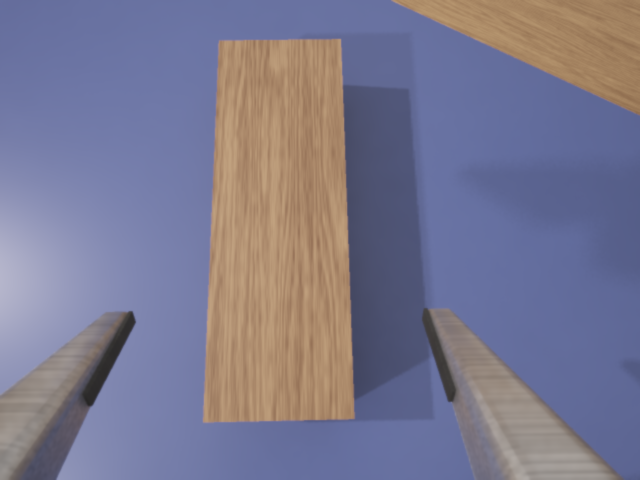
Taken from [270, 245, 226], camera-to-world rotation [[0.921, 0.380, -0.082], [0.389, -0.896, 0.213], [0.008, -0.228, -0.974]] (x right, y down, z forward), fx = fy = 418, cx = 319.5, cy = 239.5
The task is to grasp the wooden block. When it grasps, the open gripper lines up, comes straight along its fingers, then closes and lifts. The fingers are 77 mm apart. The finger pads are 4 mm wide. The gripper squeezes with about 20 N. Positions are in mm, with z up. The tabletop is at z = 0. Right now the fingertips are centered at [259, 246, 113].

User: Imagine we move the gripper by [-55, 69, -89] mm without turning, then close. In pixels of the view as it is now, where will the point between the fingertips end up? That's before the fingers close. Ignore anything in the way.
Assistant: [252, 158]

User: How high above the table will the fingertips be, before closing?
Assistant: 24 mm

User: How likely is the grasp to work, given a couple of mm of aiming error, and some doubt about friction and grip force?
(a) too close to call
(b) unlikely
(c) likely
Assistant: b
